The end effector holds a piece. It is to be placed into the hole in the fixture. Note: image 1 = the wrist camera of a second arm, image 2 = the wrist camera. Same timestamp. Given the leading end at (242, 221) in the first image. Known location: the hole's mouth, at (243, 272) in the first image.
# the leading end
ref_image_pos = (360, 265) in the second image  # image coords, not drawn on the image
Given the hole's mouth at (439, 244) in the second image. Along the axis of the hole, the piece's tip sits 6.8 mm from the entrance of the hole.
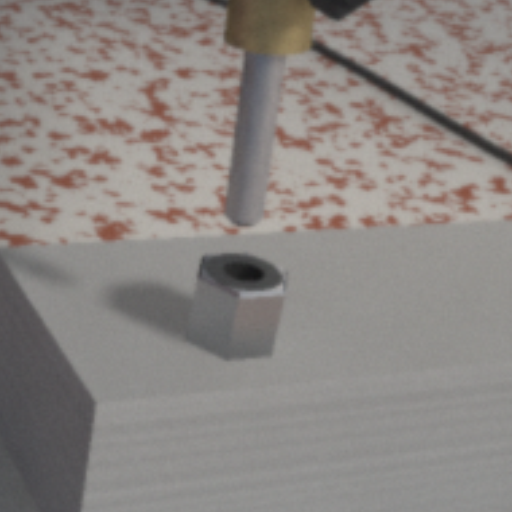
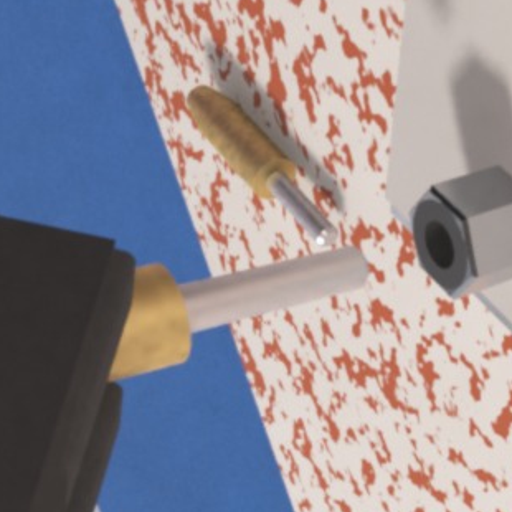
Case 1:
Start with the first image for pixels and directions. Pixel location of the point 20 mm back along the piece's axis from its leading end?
(269, 21)

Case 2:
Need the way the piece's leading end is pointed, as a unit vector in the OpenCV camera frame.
[-0.07, 0.85, 0.53]

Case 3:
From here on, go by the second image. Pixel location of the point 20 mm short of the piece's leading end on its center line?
(144, 319)

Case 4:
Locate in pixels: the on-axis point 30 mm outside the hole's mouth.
(120, 350)

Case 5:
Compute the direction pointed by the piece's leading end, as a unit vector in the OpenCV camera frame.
[0.78, -0.24, 0.58]

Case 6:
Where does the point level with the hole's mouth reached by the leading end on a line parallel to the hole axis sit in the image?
(423, 244)

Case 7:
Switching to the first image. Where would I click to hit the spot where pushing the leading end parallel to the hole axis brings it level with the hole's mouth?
(231, 280)

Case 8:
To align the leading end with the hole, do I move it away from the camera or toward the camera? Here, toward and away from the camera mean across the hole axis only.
away

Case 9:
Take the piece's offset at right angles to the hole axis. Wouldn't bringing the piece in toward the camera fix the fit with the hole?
No

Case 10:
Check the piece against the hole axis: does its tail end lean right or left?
left

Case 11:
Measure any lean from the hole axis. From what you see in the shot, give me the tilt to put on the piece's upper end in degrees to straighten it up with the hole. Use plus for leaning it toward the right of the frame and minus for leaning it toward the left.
3.4°

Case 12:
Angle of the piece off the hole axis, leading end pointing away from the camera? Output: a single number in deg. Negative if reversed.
-2.2

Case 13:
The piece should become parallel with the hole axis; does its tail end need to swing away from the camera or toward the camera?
toward

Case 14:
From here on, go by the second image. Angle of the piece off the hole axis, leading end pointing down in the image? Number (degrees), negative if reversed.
+3.8

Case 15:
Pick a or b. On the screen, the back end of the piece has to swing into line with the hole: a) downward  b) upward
a
